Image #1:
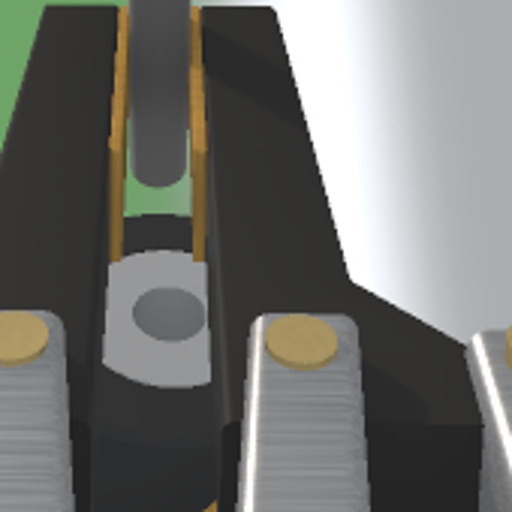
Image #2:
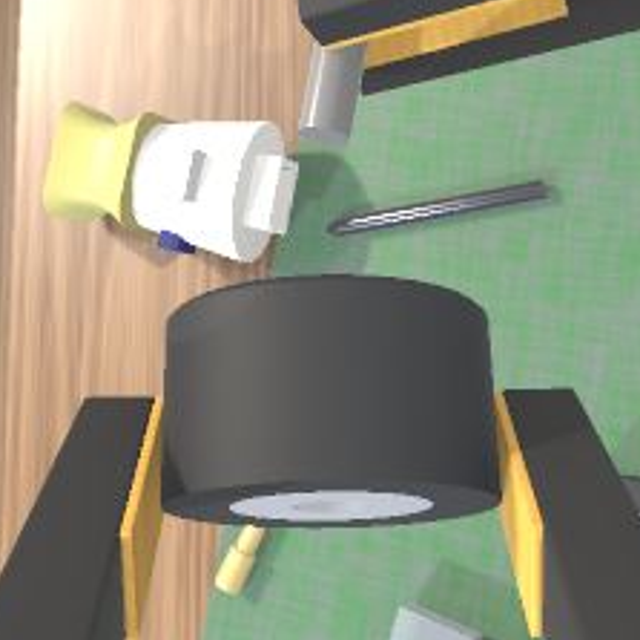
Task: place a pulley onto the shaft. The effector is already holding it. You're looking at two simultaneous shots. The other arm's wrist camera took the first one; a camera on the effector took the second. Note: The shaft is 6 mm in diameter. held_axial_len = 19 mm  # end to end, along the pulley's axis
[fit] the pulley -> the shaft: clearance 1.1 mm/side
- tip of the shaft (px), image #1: (158, 164)
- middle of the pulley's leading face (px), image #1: (169, 313)
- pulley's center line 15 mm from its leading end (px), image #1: (162, 419)
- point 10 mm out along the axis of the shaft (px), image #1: (157, 226)
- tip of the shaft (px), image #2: (324, 136)
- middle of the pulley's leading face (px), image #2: (326, 319)
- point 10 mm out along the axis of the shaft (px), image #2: (308, 222)
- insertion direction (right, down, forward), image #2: [0.18, -0.93, 0.32]
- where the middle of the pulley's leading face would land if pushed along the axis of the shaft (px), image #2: (357, 142)
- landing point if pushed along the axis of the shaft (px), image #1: (171, 192)
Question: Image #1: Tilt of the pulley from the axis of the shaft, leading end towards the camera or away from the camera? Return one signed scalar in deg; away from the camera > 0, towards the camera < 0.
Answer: 12.7
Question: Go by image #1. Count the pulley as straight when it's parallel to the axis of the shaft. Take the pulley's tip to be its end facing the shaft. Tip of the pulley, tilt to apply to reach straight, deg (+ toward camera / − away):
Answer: 12.7°
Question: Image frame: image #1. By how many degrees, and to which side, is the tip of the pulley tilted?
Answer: 2.3° to the right
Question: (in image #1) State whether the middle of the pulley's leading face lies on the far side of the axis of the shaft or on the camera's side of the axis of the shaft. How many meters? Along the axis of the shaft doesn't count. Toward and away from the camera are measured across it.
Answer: camera's side, 0.004 m
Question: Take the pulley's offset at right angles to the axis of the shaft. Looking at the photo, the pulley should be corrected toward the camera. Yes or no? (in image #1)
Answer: No
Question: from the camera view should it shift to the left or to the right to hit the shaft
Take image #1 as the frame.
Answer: to the left
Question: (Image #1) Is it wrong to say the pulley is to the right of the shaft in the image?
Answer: No
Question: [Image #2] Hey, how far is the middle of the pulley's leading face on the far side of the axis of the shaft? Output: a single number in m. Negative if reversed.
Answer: 0.000
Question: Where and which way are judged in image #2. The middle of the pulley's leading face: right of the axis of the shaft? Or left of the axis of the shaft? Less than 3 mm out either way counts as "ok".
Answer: right
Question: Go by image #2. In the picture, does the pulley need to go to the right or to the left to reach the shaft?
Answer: It needs to go to the left.
